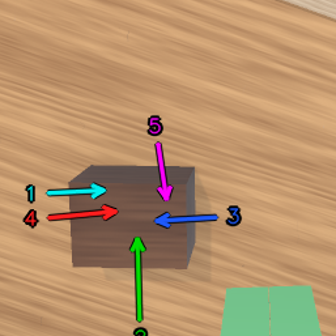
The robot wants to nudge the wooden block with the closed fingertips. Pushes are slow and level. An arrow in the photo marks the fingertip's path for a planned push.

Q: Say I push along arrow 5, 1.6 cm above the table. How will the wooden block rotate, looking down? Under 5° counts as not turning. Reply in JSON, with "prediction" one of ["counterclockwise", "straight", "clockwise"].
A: {"prediction": "clockwise"}
